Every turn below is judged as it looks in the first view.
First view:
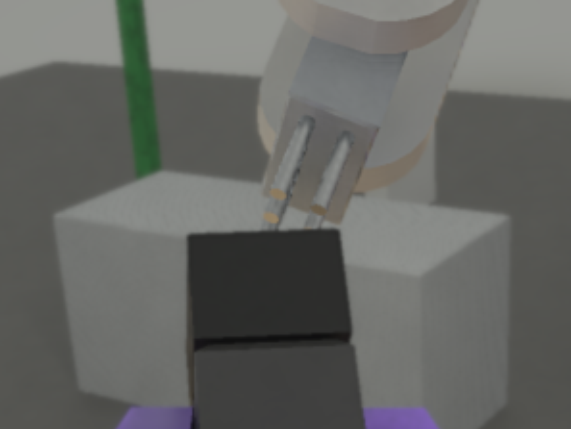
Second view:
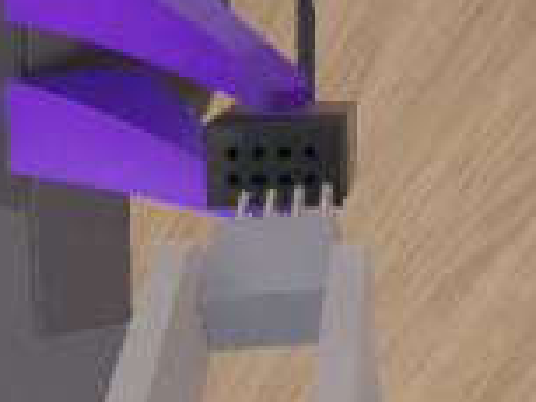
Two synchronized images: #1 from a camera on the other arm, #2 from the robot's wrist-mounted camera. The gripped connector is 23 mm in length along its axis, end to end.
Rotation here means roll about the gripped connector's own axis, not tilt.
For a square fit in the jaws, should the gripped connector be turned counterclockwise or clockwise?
Counterclockwise
